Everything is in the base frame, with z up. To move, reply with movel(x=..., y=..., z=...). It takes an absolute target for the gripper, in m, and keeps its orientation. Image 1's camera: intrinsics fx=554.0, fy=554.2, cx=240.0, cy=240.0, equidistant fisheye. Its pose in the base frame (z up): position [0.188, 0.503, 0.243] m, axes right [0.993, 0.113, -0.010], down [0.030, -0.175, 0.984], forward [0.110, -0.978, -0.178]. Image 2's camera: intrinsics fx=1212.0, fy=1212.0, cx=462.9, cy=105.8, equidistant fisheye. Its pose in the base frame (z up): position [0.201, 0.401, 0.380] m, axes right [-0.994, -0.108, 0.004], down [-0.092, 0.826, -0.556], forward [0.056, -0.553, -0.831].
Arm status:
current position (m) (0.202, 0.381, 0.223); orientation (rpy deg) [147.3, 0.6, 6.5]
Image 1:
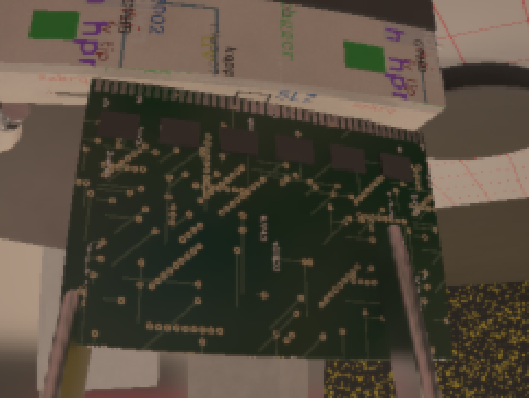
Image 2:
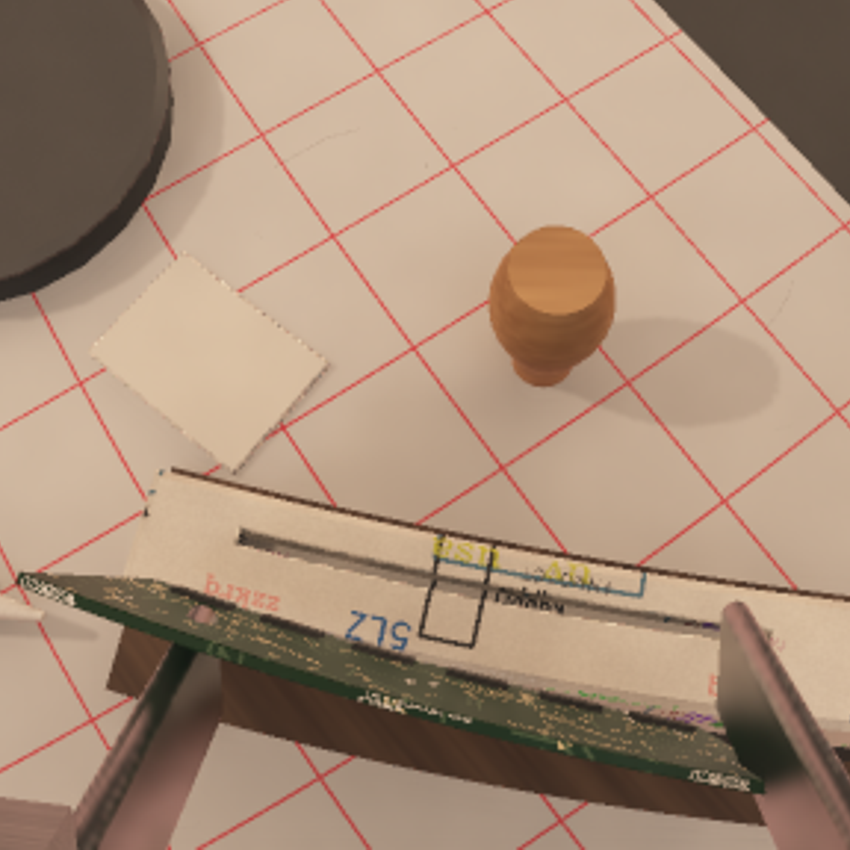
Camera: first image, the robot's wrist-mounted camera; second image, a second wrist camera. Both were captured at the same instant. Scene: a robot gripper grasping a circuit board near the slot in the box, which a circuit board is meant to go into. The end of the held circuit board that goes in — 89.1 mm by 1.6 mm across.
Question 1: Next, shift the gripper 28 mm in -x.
movel(x=0.174, y=0.381, z=0.223)
